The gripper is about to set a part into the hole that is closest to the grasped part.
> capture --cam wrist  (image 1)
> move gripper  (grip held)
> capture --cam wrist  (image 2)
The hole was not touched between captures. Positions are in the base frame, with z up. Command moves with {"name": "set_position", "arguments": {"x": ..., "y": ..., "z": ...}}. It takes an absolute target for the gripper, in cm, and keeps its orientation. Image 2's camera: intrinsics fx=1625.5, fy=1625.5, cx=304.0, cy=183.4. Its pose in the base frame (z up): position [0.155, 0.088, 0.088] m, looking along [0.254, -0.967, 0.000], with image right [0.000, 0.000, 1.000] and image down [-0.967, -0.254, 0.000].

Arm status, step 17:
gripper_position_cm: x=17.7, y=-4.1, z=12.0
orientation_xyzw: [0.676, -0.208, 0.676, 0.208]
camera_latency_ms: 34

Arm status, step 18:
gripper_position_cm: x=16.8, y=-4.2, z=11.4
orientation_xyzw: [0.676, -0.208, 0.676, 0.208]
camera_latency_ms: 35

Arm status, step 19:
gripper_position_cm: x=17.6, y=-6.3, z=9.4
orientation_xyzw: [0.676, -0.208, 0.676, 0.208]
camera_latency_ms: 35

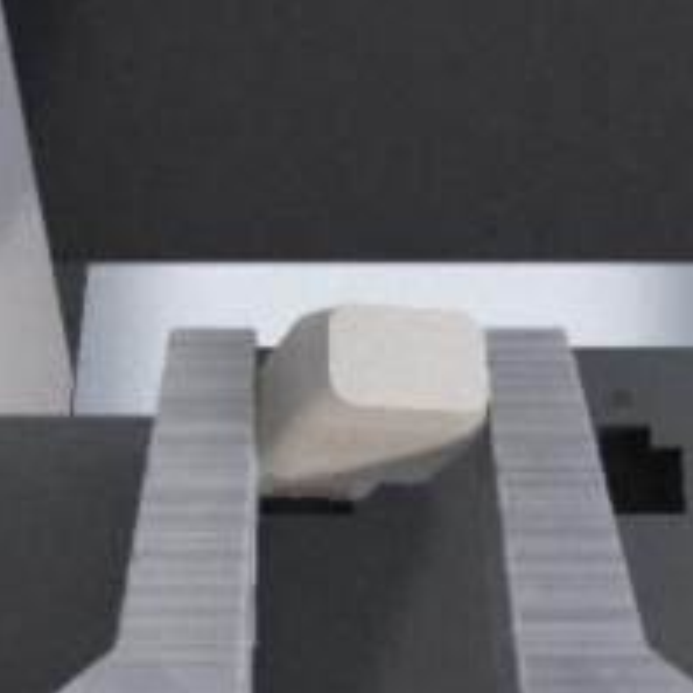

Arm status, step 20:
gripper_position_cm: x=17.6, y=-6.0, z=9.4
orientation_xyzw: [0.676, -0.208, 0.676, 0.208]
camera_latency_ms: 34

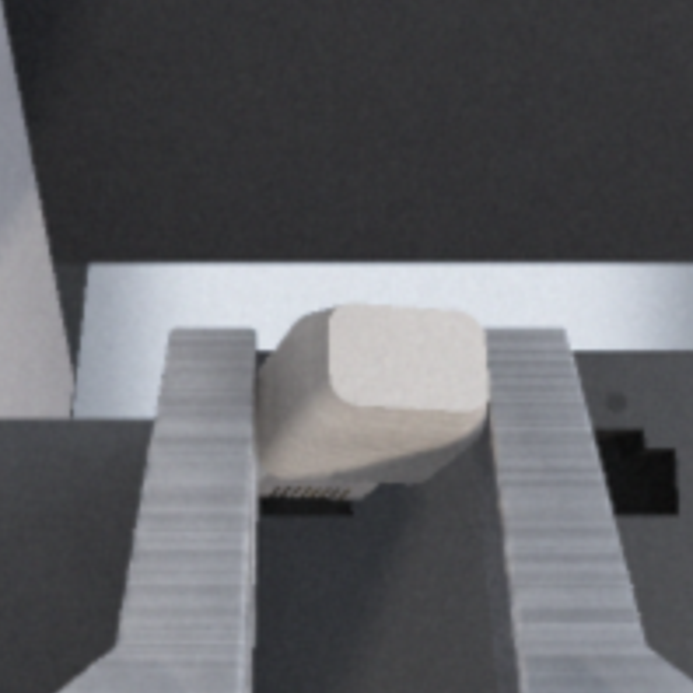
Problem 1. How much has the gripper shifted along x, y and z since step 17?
x=-0.1, y=-1.9, z=-2.6

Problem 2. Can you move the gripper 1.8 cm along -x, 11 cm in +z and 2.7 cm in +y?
{"name": "set_position", "arguments": {"x": 15.8, "y": -3.3, "z": 20.4}}
